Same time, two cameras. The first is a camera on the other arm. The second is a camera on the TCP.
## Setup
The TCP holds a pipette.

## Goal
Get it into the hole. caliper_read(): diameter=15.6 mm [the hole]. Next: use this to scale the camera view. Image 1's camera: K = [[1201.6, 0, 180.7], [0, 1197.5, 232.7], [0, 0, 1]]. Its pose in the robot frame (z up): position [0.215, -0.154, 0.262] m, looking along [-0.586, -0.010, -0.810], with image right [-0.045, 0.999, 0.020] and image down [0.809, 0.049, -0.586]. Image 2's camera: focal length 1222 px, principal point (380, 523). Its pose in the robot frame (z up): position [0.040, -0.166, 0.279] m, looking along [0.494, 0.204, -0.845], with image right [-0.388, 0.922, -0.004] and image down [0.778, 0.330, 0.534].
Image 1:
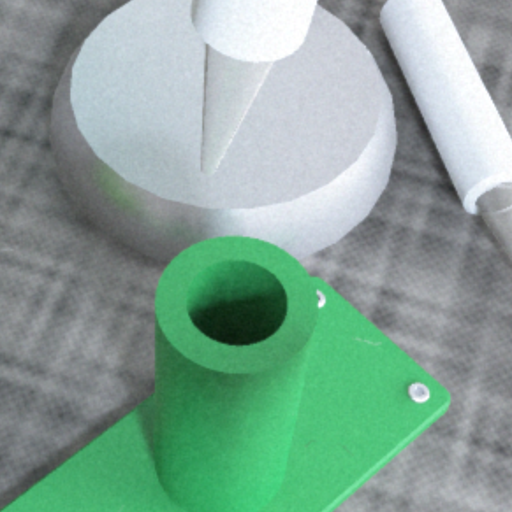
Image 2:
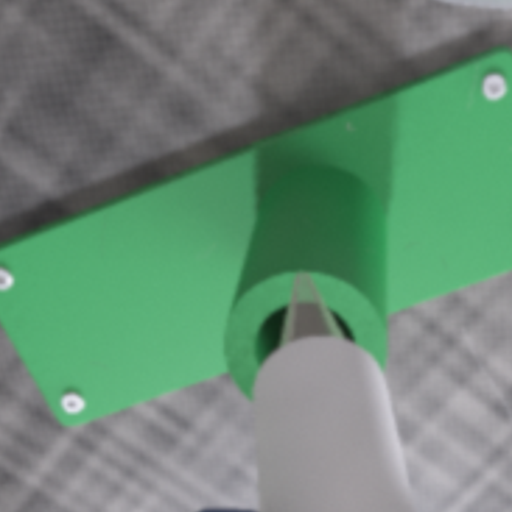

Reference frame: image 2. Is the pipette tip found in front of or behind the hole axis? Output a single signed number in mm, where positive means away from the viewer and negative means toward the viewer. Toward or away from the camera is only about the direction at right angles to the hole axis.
-16.1

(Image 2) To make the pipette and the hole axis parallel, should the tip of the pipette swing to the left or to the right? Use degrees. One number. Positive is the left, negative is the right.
-7

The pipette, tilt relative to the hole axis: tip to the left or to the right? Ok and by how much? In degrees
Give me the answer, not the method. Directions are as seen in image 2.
7° left

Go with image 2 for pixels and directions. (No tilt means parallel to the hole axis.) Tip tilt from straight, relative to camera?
2° toward the camera.

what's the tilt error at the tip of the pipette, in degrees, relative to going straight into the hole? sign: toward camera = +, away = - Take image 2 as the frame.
+2°
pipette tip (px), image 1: (207, 169)
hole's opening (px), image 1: (236, 301)
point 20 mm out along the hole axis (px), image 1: (245, 224)
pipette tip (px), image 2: (302, 279)
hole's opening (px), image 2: (305, 349)
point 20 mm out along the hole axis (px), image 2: (297, 409)
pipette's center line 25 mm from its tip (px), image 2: (315, 366)
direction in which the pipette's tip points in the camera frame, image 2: [-0.11, -0.58, 0.81]
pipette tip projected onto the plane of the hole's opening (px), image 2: (308, 247)
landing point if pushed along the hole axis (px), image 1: (204, 220)

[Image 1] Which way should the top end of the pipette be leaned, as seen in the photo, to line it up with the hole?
Left
